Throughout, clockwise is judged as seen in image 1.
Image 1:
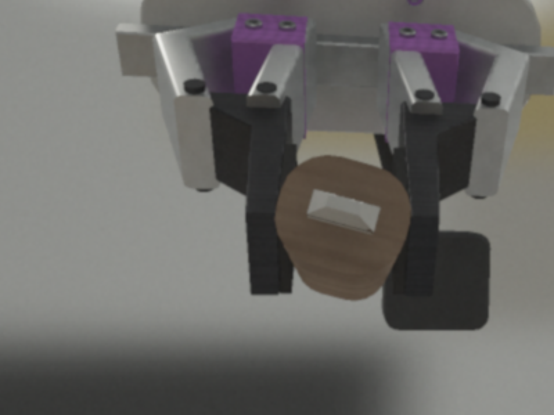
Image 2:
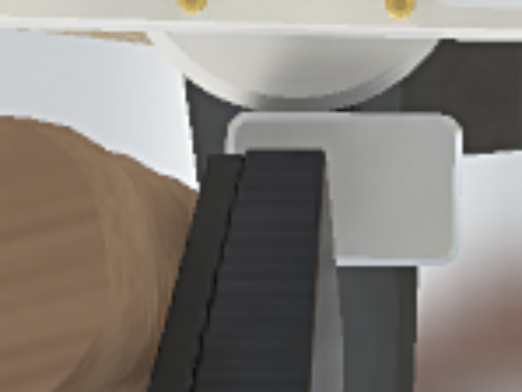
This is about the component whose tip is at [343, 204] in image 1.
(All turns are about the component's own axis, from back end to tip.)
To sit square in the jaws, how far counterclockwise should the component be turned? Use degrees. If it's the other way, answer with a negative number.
14
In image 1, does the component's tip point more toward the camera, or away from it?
Toward
